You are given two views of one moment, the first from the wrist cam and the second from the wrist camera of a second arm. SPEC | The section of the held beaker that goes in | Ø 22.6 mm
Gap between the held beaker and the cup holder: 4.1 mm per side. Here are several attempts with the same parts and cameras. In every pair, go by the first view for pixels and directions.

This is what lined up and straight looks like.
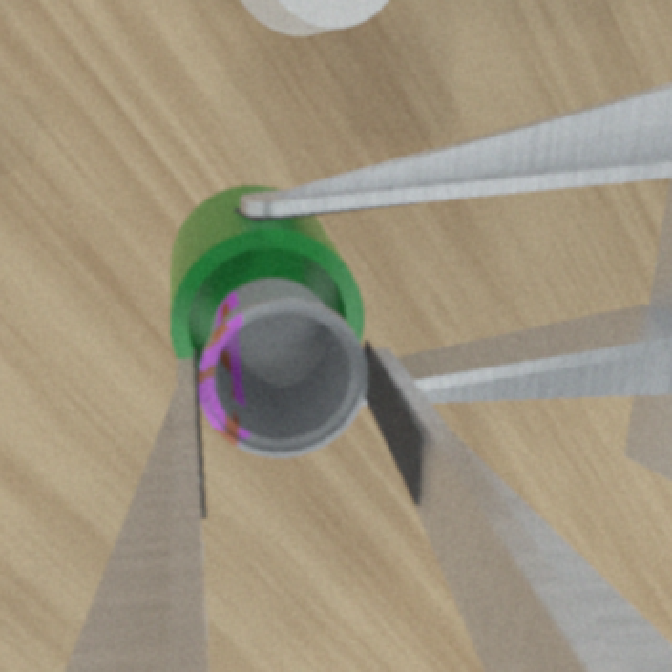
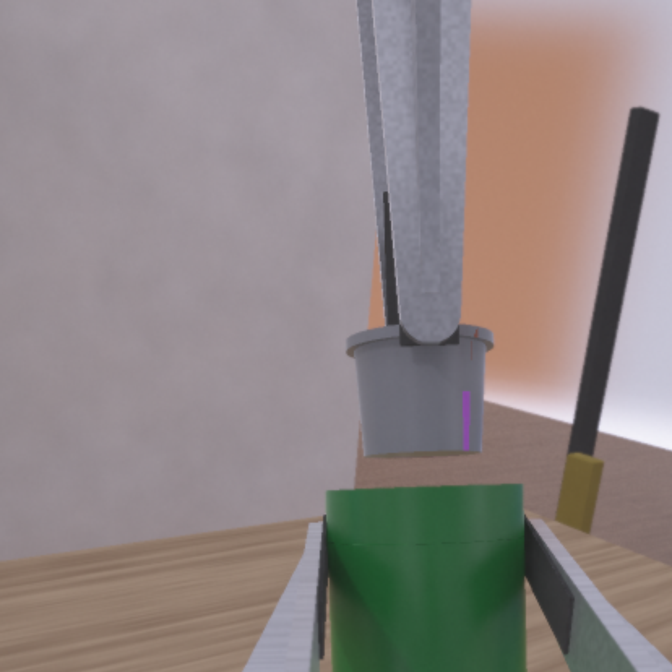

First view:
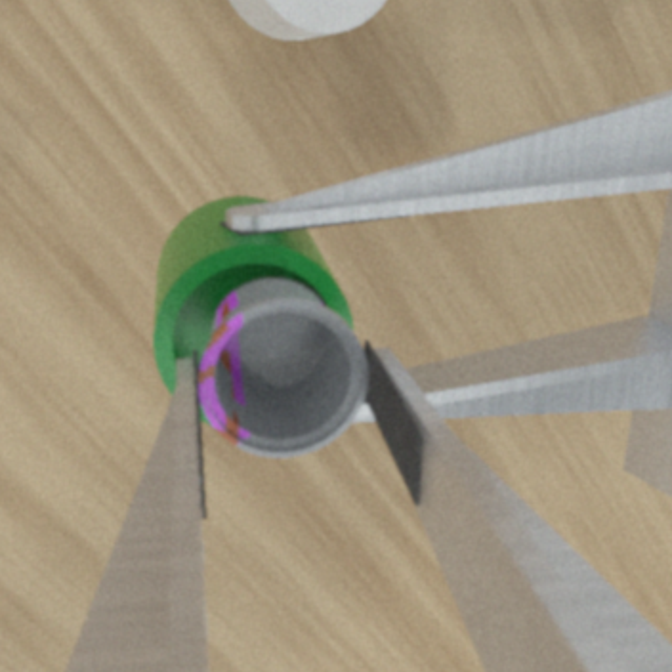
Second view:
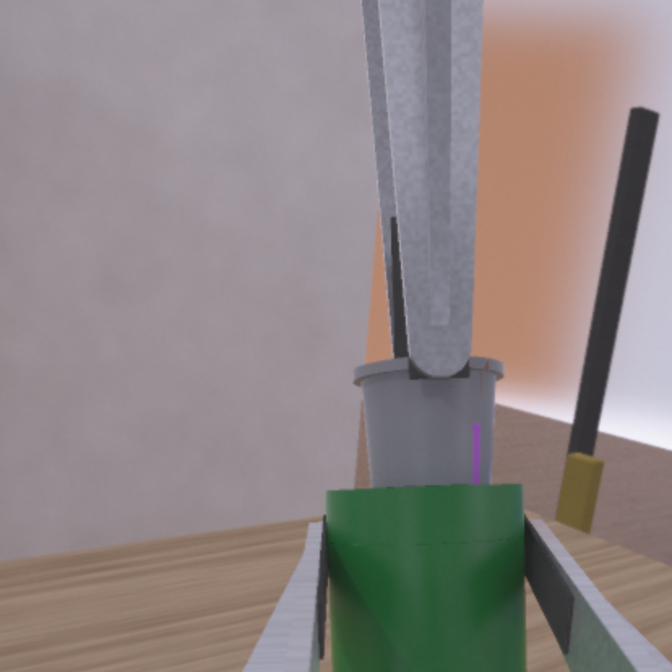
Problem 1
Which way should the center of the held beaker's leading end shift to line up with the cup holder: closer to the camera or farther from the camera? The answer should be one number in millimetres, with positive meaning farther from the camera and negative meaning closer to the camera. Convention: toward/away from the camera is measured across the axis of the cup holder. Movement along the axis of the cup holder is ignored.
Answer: 0.4
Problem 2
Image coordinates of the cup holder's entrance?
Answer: [254, 342]
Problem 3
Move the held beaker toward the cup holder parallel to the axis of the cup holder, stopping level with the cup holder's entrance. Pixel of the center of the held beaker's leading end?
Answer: [270, 336]
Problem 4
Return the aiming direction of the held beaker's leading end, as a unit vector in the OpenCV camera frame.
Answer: [-0.07, -0.41, 0.91]

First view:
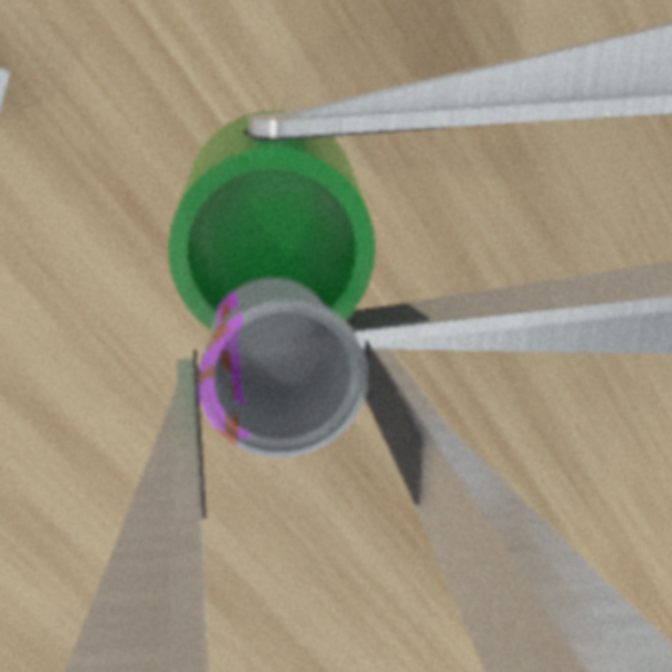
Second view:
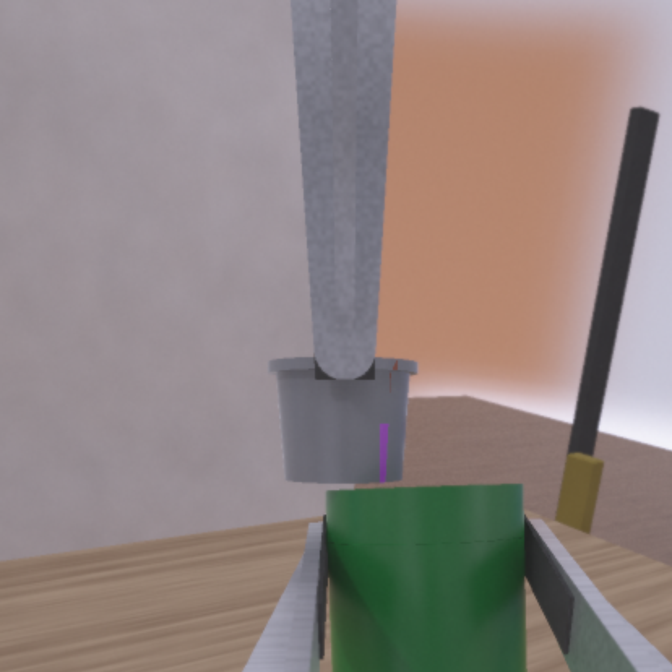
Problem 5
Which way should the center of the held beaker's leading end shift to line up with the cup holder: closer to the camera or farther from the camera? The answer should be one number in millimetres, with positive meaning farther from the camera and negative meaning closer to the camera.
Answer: -15.3
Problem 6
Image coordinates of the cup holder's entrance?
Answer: [271, 254]
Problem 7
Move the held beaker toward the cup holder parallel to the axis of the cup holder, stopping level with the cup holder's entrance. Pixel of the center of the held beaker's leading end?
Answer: [271, 332]
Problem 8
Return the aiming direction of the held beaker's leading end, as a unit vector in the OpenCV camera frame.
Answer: [-0.07, -0.41, 0.91]

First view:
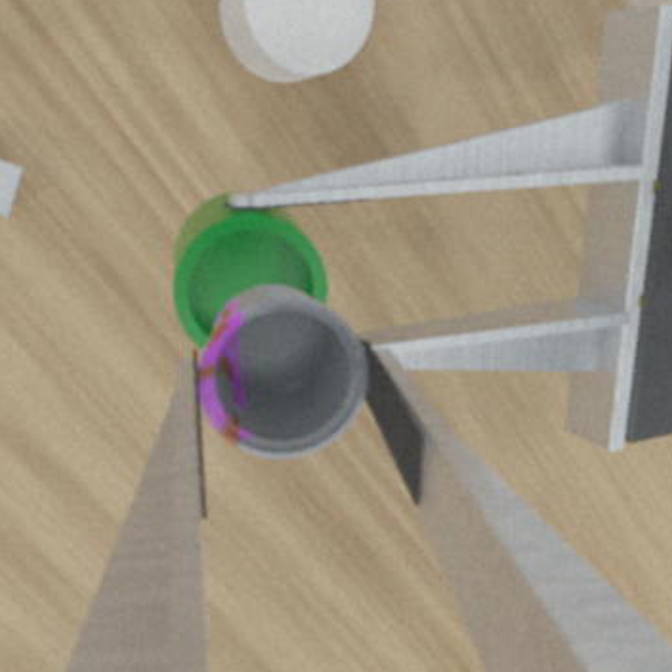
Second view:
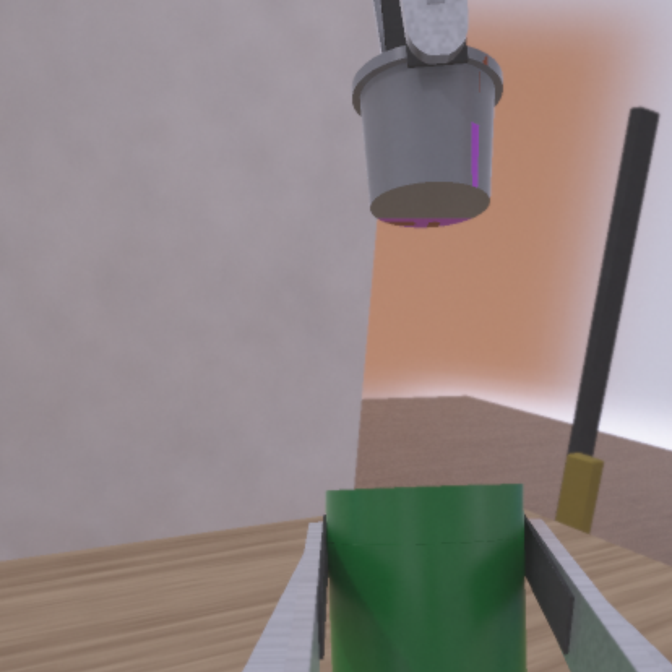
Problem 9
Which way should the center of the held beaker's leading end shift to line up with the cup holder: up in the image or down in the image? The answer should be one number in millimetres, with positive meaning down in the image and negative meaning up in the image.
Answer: 2.7
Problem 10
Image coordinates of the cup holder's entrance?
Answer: [250, 292]
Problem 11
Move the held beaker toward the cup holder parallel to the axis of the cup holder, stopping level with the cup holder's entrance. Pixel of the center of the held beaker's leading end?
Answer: [250, 281]
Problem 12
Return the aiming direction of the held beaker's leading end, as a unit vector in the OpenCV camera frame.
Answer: [-0.07, -0.34, 0.94]
